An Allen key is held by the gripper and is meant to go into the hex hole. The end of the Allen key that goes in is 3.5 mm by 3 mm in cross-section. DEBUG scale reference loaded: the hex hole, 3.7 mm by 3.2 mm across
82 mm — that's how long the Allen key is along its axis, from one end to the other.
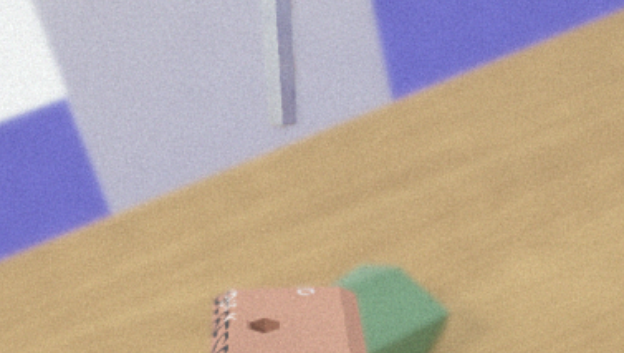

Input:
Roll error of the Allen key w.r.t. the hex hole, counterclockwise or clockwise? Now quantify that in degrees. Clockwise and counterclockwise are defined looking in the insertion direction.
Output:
5° clockwise
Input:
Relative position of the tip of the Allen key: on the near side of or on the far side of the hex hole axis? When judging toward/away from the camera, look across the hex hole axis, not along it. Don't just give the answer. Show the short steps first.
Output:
Tip at [283, 122], hex hole at [264, 323]
Gap along the axis ≈ 20.3 mm
Pushed straight in, it lands at [288, 294]
Its miss has a component of 28.1 px to the far side
Scale that way ≈ 4.26 px/mm
Offset = 28.1 / 4.26 = 6.6 mm
=> far side
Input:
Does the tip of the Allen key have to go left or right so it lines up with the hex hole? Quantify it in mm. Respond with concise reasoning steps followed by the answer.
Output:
Tip at [283, 122], hex hole at [264, 323]
Gap along the axis ≈ 20.3 mm
Pushed straight in, it lands at [288, 294]
Its miss has a component of 24.5 px right
Scale that way ≈ 8.87 px/mm
Offset = 24.5 / 8.87 = 2.8 mm
=> 2.8 mm left
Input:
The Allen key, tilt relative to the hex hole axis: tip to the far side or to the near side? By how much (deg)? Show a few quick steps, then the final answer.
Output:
Tip at [283, 122]
10 mm back along its center line: [277, 24]
If it were straight, that would be at [281, 24]
The difference has a component of 0.0 px to the far side
At about 2.54 px/mm, that's 0.0 / 2.54 = 0.0 mm
Its back end leans asin(0.0 / 10) = 0° that way
=> 0°
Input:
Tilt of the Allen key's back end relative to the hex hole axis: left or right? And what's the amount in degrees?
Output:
2° left
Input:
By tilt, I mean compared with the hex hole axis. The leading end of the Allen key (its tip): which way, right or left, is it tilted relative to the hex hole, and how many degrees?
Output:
Right, 2°
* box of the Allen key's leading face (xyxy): [269, 117, 298, 127]
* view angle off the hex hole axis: 61°
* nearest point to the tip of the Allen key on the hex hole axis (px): [257, 145]
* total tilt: 2°
